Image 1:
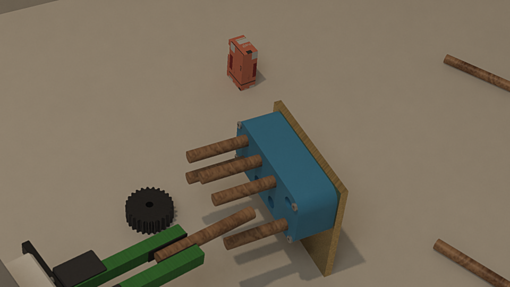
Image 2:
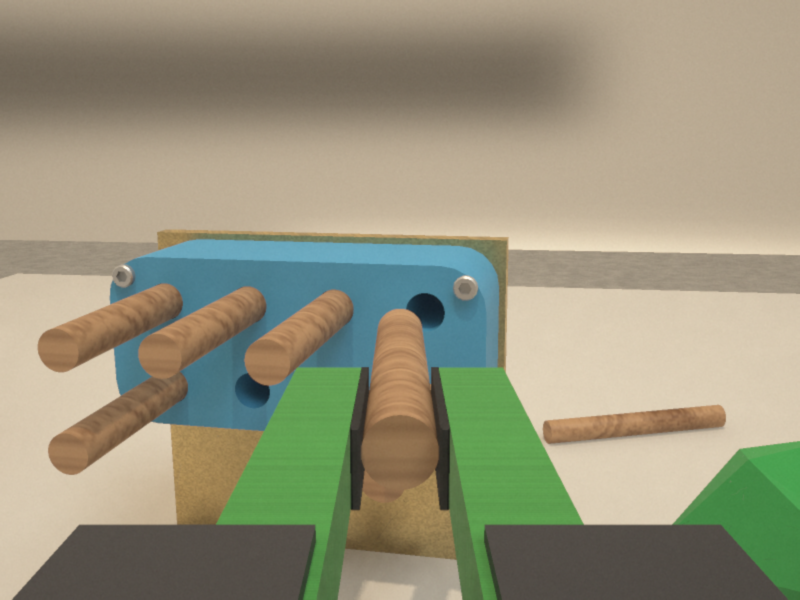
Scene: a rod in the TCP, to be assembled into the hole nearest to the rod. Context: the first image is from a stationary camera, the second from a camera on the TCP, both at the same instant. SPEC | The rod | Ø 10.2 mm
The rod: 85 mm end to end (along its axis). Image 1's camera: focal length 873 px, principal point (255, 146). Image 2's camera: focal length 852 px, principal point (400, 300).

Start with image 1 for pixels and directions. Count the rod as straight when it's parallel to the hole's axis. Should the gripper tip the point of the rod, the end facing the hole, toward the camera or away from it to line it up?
Toward the camera
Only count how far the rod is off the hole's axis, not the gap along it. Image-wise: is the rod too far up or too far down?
Too far up
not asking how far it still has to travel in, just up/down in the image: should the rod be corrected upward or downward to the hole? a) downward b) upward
a
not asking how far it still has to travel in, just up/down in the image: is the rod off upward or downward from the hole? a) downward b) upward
b
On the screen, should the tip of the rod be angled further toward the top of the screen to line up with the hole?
No
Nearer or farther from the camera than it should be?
nearer
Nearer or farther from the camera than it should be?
nearer
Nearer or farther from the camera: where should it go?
farther
